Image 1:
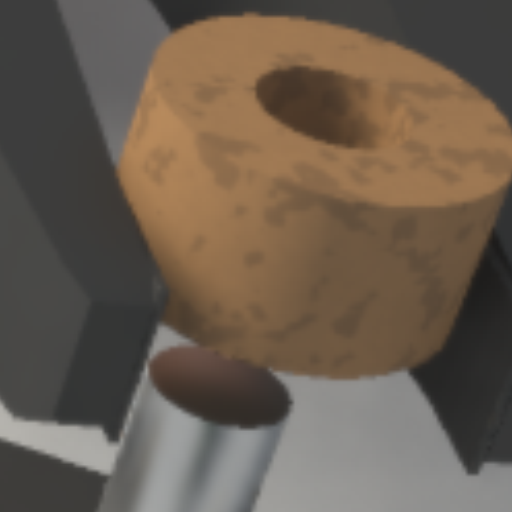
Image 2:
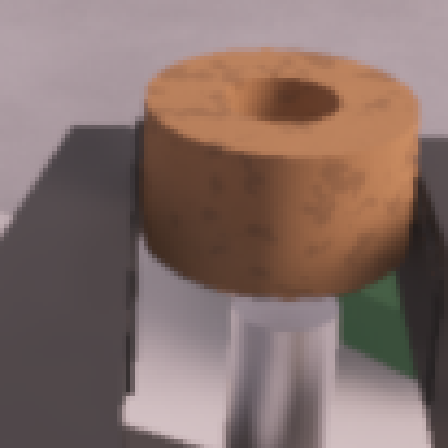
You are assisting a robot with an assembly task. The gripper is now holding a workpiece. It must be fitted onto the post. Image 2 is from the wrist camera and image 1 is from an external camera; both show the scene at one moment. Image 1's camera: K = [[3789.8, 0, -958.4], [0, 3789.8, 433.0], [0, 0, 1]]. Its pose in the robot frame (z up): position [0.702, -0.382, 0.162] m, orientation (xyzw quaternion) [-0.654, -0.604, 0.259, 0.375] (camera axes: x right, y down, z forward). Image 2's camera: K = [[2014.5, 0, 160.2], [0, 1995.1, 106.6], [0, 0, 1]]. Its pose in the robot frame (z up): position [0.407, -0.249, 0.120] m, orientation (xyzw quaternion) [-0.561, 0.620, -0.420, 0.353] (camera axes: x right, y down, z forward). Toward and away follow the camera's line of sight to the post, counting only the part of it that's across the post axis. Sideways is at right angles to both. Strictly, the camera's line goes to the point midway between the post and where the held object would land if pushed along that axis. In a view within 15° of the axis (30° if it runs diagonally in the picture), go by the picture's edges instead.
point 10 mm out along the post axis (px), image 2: (293, 187)
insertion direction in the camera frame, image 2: [-0.03, 0.92, 0.40]
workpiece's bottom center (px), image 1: (270, 279)
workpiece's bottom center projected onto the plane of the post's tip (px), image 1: (236, 373)
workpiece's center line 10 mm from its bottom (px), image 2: (281, 115)
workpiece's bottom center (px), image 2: (273, 238)
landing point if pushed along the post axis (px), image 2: (268, 313)
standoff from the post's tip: 6.5 mm
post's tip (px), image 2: (285, 305)
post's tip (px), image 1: (220, 386)
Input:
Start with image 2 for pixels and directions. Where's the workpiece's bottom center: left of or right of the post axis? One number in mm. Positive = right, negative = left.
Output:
-1.2
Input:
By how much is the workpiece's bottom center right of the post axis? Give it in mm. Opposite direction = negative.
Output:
-1.2
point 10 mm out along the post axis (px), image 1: (273, 239)
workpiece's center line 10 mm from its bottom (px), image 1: (326, 128)
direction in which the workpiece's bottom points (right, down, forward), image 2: [-0.03, 0.92, 0.40]
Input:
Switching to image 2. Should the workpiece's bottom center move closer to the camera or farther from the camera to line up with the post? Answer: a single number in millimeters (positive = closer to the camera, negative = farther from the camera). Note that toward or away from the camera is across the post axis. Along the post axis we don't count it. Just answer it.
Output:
-1.6
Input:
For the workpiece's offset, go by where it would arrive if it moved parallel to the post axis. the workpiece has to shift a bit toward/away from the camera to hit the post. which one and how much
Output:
away, 1.6 mm
